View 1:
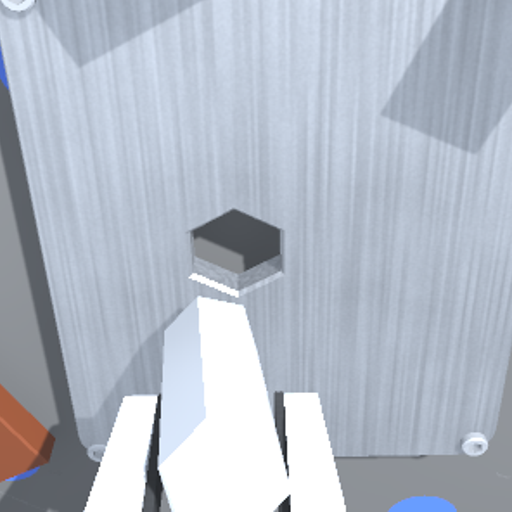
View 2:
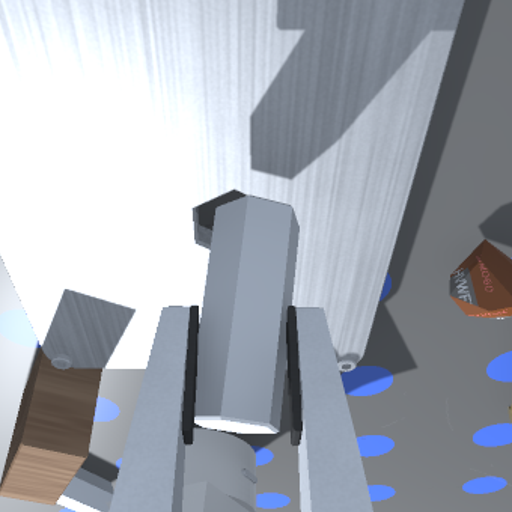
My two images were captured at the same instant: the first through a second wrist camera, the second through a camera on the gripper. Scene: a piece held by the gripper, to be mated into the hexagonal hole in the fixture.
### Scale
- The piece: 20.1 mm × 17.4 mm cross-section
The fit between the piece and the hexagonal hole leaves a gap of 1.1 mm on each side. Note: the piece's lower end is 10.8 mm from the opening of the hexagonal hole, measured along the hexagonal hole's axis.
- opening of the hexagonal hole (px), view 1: (235, 254)
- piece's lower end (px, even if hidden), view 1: (210, 338)
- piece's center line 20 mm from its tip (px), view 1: (215, 385)
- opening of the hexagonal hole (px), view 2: (234, 226)
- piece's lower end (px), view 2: (258, 215)
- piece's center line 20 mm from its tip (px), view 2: (249, 297)
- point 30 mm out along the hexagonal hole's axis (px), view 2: (233, 318)
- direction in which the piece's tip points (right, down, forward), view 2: [0.12, -0.96, 0.25]
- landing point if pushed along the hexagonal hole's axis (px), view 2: (258, 184)
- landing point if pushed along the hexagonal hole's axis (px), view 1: (213, 302)
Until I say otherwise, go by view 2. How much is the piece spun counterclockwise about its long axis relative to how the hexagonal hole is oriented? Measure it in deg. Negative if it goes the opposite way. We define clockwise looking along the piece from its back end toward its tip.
13
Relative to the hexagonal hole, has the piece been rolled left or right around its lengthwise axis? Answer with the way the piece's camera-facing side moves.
left
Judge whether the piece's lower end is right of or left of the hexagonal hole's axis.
right
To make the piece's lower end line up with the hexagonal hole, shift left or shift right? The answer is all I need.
left
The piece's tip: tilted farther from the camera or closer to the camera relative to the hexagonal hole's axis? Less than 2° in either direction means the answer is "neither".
closer
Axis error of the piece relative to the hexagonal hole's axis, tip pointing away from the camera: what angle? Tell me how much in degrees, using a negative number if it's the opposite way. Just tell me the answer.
-21
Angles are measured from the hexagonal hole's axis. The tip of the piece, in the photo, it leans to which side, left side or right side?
right
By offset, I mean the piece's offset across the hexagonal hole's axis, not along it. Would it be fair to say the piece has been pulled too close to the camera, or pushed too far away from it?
pulled
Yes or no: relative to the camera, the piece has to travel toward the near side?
No
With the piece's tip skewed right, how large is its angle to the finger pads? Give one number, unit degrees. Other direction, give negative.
6
